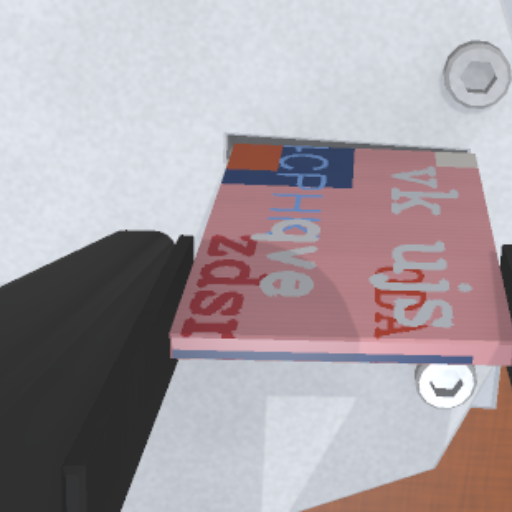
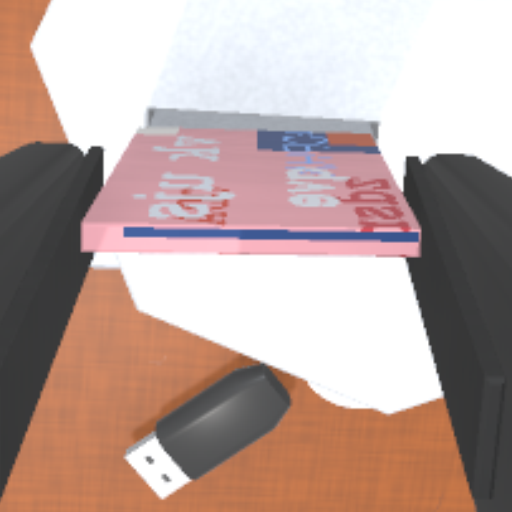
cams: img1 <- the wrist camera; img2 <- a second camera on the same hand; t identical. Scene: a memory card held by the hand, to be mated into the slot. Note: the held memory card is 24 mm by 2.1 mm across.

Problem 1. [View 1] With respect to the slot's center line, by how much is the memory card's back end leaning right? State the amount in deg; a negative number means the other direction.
0
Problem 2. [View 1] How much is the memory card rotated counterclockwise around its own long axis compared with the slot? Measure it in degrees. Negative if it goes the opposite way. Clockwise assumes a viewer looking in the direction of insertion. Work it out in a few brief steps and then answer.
Across its leading end, its midline runs from (234, 152) to (474, 161)
Matched to the slot, that would run from (234, 149) to (473, 164)
So it's rolled about 2° counterclockwise
So: 2
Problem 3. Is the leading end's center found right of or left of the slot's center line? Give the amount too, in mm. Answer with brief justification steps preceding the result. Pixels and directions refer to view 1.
Leading end at (355, 157), slot at (348, 155)
Gap along the axis ≈ 1.9 mm
Pushed straight in, it lands at (356, 151)
Its miss has a component of 7.8 px right
Scale that way ≈ 9.8 px/mm
Offset = 7.8 / 9.8 = 0.8 mm
So: 0.8 mm right
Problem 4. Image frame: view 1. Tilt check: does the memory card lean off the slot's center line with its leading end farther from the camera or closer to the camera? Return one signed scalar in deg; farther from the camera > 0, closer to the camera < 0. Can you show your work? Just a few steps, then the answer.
If it were straight, the memory card would be seen about 18° from end-on
It's seen about 25° from end-on
Its back end leans 25 - 18 = 7° farther from the camera, so its leading end points closer to the camera
So: -7
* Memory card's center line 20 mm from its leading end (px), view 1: (349, 261)
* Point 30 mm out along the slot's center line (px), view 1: (339, 282)
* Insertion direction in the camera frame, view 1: [-0.08, -0.25, 0.97]
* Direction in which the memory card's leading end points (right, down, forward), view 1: [-0.07, -0.37, 0.93]
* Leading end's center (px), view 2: (255, 139)
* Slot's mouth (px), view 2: (264, 129)
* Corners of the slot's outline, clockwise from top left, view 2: (147, 109), (379, 124), (377, 147), (146, 134)
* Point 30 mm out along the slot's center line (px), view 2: (260, 262)
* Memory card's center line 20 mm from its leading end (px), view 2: (254, 193)
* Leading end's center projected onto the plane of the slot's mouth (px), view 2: (256, 133)
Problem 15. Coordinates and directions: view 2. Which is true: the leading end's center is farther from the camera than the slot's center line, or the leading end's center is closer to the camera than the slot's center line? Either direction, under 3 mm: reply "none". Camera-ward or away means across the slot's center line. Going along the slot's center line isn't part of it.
none
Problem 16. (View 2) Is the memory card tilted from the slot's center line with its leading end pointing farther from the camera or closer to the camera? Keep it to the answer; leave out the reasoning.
Farther
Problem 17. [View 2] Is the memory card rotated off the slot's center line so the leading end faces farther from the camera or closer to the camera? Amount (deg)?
7° farther
